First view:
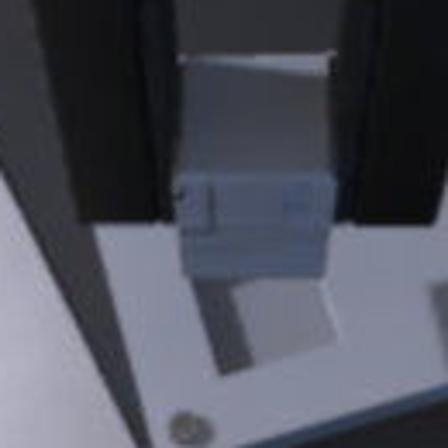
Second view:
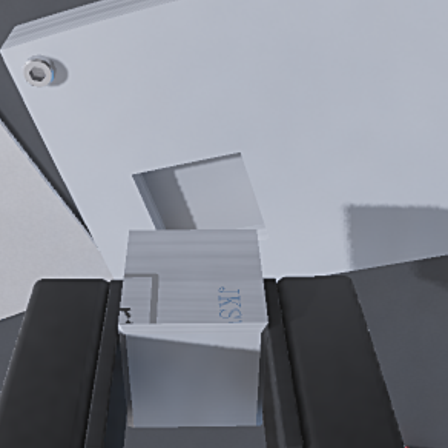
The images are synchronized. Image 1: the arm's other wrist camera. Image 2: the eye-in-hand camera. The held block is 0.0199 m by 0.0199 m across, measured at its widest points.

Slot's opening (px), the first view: (262, 302)
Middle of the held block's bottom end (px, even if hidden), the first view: (253, 222)
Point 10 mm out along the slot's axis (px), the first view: (256, 278)
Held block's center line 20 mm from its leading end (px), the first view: (254, 136)
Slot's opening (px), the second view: (202, 207)
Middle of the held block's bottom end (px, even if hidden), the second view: (193, 277)
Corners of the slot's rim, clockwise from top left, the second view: (131, 174), (240, 152), (269, 238), (168, 256)
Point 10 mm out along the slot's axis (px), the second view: (197, 242)
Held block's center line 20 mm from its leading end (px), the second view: (194, 360)
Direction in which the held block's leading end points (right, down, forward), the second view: [-0.02, -0.57, 0.82]
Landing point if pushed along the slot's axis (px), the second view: (205, 192)
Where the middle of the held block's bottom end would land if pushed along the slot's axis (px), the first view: (266, 282)

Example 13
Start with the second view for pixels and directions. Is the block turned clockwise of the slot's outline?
Yes.

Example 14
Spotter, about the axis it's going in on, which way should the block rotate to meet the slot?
Counterclockwise

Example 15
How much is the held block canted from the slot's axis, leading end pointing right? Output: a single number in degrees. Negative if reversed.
-4.8

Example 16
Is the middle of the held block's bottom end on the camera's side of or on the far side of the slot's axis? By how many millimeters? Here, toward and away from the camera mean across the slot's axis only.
Camera's side, 3.6 mm

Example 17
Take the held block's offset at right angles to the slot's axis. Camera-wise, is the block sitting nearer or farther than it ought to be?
nearer

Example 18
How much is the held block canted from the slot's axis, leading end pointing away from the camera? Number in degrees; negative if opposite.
8.1

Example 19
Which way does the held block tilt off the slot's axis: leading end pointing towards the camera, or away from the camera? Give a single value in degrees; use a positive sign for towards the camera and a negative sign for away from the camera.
-8.1

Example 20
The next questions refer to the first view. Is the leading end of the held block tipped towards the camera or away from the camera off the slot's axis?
Towards

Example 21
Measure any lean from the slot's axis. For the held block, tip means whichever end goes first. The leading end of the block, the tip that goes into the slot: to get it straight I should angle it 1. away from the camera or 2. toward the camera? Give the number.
1
